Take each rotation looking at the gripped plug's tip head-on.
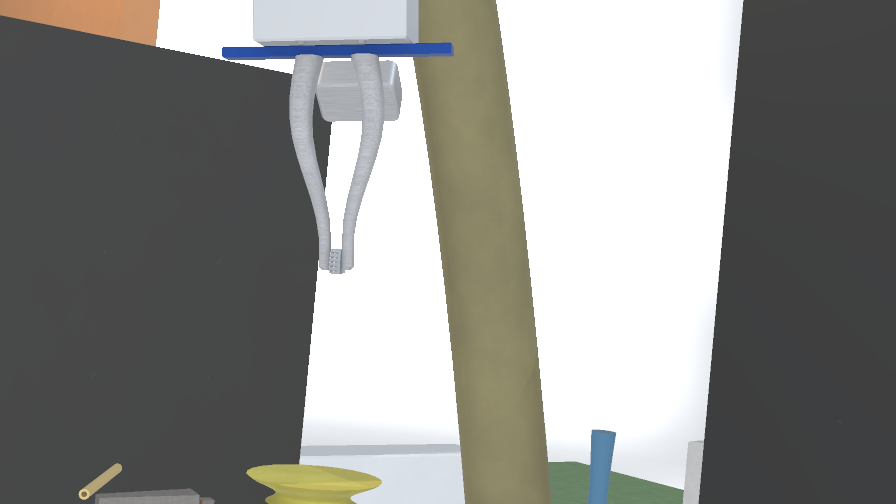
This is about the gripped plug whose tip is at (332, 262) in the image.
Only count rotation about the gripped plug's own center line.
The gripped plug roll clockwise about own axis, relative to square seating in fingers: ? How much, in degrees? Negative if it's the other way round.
5
